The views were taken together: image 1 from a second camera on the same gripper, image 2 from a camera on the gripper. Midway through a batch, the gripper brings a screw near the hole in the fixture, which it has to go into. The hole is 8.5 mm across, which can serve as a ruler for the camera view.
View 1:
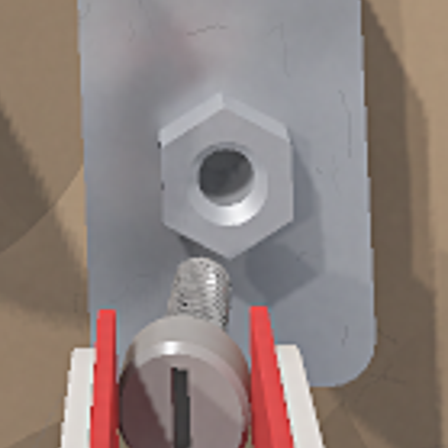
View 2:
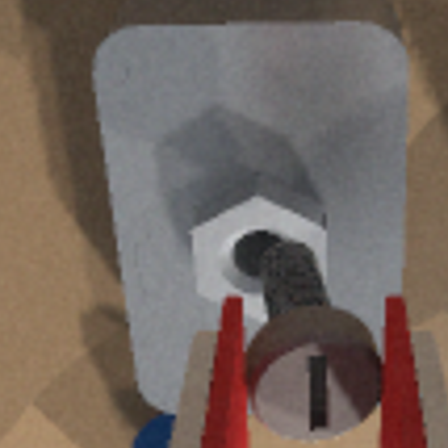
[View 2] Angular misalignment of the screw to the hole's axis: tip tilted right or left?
left

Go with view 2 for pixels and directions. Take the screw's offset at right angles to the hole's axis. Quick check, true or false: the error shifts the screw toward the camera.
True

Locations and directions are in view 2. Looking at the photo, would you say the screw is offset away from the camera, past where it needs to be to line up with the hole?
No

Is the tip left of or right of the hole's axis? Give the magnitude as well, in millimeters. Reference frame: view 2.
right, 4 mm

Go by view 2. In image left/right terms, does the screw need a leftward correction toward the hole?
Yes
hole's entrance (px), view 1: (227, 183)
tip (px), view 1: (202, 285)
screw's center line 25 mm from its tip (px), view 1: (181, 414)
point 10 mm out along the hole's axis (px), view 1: (233, 217)
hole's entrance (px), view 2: (260, 261)
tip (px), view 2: (288, 265)
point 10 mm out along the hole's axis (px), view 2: (256, 302)
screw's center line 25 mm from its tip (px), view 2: (318, 391)
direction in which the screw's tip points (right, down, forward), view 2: [-0.15, -0.49, 0.86]
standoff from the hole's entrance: 12 mm
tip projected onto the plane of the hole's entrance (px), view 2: (290, 216)
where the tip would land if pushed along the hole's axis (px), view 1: (197, 237)
